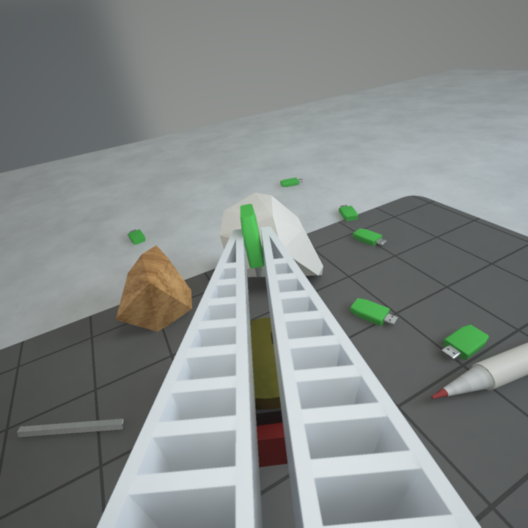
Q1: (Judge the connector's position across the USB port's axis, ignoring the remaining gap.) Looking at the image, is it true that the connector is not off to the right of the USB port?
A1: Yes

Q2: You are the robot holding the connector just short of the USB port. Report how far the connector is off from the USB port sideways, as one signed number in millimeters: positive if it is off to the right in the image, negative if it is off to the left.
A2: -2.8 mm

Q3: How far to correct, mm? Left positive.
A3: -2.8 mm

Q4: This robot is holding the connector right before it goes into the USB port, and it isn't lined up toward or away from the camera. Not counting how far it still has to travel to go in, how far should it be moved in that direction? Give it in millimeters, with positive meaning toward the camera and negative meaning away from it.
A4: +4.0 mm

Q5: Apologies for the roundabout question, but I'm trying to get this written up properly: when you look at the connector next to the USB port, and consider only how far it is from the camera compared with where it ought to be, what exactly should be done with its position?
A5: Move it closer to the camera

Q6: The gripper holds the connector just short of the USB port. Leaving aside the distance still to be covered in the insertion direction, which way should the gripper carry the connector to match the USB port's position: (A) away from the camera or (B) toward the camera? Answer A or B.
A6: B

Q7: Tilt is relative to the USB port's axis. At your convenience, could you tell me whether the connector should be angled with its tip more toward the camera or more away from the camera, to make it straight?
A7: Away

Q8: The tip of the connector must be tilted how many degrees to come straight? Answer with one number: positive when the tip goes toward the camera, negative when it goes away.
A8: -3°

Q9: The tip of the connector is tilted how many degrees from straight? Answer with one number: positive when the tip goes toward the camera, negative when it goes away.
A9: +3°

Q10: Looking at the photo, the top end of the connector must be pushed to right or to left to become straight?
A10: right

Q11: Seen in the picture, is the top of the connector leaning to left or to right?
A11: left
